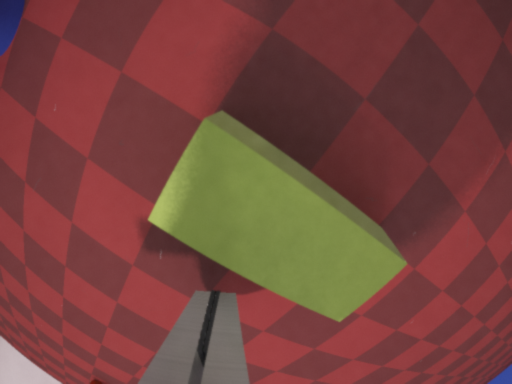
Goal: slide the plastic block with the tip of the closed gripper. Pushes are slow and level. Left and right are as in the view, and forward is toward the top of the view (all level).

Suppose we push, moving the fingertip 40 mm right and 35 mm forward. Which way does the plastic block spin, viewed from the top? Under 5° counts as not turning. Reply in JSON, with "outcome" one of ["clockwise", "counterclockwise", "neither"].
{"outcome": "counterclockwise"}

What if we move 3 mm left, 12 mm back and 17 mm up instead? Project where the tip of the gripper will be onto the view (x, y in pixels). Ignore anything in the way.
(208, 343)
